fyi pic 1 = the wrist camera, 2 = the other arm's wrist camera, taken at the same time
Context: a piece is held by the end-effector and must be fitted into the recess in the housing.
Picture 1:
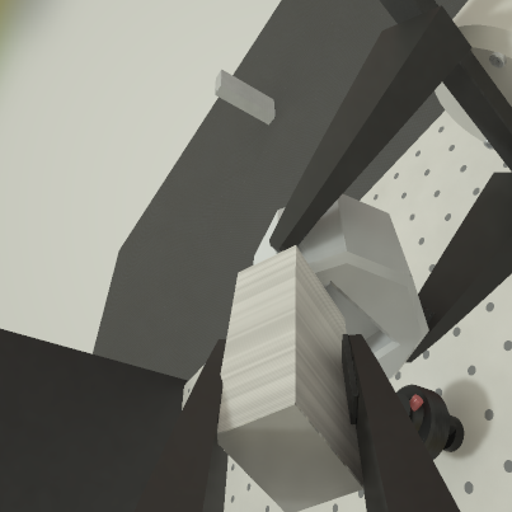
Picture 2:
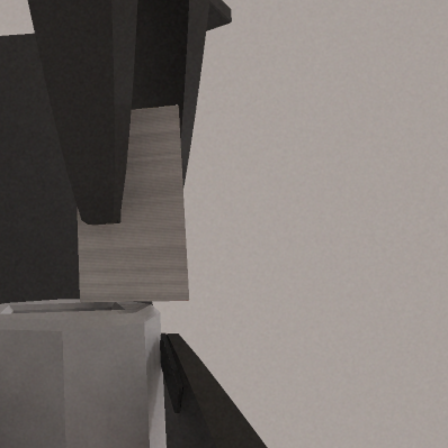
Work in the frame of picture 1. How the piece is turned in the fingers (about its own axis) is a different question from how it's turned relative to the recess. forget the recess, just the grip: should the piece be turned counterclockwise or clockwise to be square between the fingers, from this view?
clockwise
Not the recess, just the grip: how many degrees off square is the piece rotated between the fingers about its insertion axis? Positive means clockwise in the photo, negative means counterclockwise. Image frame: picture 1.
-29°
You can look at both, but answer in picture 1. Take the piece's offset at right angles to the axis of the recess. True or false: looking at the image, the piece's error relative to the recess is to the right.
False
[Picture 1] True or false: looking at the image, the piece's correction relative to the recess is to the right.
True
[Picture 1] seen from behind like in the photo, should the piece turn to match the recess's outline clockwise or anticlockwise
anticlockwise
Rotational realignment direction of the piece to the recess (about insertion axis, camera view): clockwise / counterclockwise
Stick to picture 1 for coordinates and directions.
counterclockwise
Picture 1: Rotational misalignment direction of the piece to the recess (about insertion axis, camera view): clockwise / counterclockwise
clockwise
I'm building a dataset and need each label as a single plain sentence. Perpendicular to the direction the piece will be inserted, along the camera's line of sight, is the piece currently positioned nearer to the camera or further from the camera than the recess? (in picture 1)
It is positioned nearer to the camera.
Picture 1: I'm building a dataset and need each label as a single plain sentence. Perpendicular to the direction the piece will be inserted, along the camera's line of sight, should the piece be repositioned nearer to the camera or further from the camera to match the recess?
It should be repositioned further from the camera.
